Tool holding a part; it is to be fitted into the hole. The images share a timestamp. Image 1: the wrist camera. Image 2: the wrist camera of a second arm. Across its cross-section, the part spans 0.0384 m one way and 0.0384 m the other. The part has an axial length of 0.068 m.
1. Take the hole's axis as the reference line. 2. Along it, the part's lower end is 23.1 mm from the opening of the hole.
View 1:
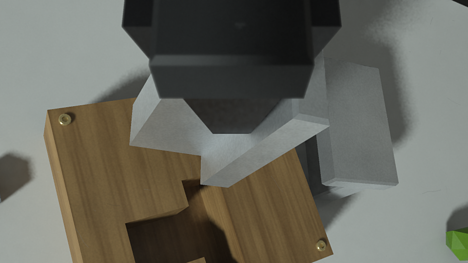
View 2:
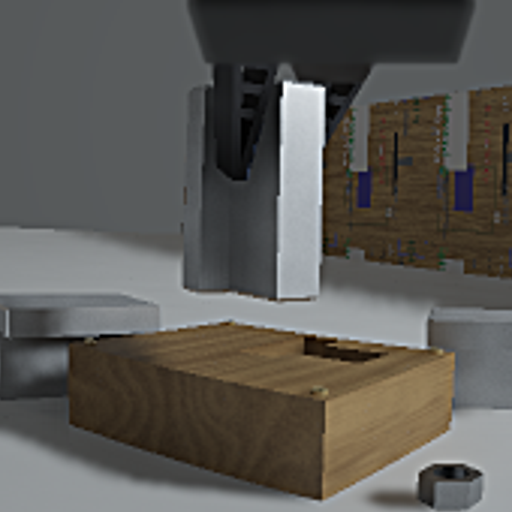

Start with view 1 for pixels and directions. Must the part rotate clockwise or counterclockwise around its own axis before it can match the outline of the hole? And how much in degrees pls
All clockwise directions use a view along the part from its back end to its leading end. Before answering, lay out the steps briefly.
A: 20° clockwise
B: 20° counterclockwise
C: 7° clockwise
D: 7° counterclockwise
Across its leading end, its midline runs from x=133, y=126 to x=224, y=140
Matched to the hole, that would run from x=135, y=142 to x=221, y=126
So it's rolled about 20° clockwise
Answer: B
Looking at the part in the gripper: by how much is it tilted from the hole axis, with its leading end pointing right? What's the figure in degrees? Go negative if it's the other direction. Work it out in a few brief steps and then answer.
Leading end at x=180, y=133
10 mm back along its center line: x=189, y=124
If it were straight, that would be at x=189, y=124
The difference has a component of 0.4 px right
At about 2.67 px/mm, that's 0.4 / 2.67 = 0.1 mm
Its back end leans asin(0.1 / 10) = 1° that way, so its leading end points left
Answer: -1
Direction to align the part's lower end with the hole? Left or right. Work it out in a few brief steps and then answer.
Leading end at x=180, y=133, hole at x=184, y=234
Gap along the axis ≈ 23.1 mm
Pushed straight in, it lands at x=164, y=152
Its miss has a component of 24.5 px left
Scale that way ≈ 2.35 px/mm
Offset = 24.5 / 2.35 = 10.4 mm
Answer: right
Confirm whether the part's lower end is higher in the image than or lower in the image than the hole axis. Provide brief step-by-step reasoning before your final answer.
Leading end at x=180, y=133, hole at x=184, y=234
Gap along the axis ≈ 23.1 mm
Pushed straight in, it lands at x=164, y=152
Its miss has a component of 79.5 px up in the image
Scale that way ≈ 2.36 px/mm
Offset = 79.5 / 2.36 = 33.7 mm
Answer: higher
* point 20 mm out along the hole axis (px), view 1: x=201, y=226
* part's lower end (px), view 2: x=262, y=295
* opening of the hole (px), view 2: x=322, y=351
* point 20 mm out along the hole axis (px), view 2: x=324, y=296
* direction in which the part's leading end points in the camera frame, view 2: [-0.03, 0.99, -0.11]
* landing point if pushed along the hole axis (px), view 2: x=260, y=364
